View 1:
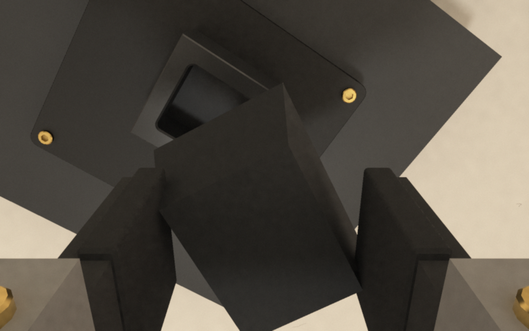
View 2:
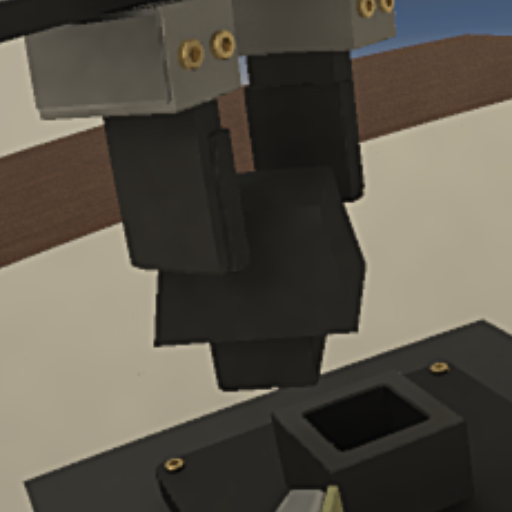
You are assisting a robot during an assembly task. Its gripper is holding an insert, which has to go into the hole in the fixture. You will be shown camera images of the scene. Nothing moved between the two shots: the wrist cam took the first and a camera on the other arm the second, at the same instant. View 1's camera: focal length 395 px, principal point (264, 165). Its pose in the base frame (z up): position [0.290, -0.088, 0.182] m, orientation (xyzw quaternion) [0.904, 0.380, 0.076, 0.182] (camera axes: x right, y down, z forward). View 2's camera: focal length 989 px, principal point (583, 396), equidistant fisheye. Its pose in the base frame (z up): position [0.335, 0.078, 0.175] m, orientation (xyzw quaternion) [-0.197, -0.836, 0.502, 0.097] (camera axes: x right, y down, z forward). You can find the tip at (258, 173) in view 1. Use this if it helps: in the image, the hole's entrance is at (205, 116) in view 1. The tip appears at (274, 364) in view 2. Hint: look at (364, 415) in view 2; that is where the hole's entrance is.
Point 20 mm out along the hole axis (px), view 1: (194, 137)
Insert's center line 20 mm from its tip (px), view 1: (261, 204)
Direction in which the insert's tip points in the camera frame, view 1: [-0.05, -0.32, 0.95]
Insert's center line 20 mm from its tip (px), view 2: (261, 280)
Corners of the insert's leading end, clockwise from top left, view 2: (236, 344), (325, 338), (316, 386), (220, 392)
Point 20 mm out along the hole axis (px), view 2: (352, 337)
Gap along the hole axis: 20 mm
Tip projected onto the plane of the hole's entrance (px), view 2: (290, 444)
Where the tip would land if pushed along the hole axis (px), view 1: (259, 147)

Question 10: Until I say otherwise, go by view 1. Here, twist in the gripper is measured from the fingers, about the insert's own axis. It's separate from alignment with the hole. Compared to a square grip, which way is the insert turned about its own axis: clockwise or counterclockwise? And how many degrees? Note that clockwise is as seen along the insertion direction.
27 degrees counterclockwise

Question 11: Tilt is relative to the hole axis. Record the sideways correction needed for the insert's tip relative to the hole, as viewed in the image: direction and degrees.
Right, 2°

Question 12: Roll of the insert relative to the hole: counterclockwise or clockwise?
Clockwise

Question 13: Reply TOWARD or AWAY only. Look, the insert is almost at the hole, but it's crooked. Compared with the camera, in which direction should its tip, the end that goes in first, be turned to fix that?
TOWARD

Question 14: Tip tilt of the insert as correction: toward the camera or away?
As correction, the tip should be tilted 4° toward the camera.

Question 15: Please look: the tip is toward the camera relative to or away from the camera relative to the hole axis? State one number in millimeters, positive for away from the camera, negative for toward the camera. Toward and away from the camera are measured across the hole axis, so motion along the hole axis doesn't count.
6

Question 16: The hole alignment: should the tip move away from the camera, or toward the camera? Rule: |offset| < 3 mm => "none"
Toward

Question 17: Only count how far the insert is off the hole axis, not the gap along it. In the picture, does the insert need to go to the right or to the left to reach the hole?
It needs to go to the left.

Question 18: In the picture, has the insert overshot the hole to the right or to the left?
It has overshot to the right.
